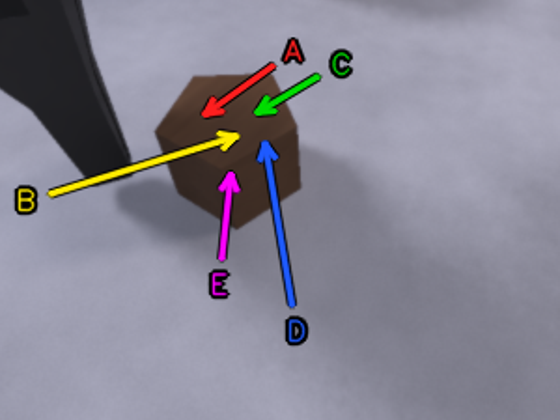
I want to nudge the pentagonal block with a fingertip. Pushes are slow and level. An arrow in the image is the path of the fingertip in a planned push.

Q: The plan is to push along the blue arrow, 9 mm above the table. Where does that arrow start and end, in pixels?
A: From [292, 304] to [265, 144]

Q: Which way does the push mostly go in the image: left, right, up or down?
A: up

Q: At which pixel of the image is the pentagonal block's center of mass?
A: [235, 146]

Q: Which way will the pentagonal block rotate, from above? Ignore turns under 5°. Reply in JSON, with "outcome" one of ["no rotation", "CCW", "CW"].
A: {"outcome": "CCW"}
